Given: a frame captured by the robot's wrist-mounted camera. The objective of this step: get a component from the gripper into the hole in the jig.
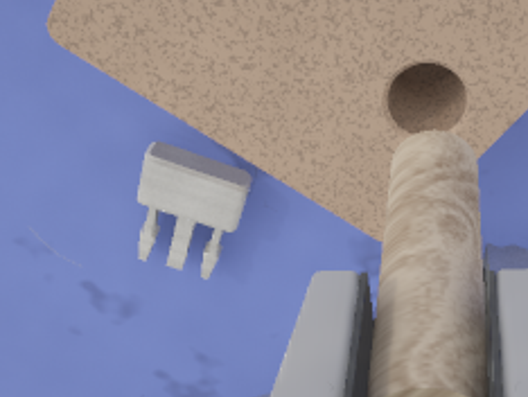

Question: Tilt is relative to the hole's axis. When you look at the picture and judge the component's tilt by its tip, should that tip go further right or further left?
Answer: The tip should go further left.
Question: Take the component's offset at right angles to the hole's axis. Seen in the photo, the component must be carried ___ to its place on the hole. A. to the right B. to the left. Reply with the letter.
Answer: B
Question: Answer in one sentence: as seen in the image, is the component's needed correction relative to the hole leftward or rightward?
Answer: Its needed correction is leftward.
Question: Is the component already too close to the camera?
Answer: No
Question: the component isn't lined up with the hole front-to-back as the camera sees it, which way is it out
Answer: back, away from the camera
